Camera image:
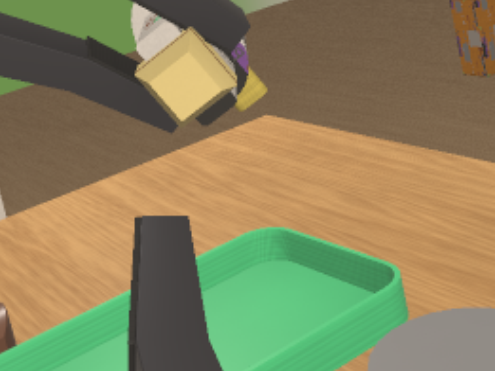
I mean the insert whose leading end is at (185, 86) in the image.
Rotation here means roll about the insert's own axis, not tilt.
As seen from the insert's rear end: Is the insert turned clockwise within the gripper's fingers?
No
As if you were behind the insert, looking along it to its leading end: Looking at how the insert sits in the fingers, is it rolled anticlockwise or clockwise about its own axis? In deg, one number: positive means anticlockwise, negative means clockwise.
16
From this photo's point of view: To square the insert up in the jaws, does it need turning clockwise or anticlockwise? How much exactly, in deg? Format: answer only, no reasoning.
Anticlockwise, 16°
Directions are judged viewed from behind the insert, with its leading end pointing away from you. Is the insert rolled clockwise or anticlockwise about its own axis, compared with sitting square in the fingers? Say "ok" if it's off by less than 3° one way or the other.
Anticlockwise
